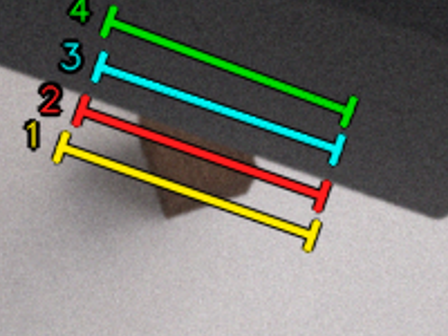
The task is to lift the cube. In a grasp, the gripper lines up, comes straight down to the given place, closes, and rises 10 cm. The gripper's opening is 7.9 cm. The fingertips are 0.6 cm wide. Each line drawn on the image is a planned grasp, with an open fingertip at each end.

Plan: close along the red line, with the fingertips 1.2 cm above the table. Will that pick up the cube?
Yes.
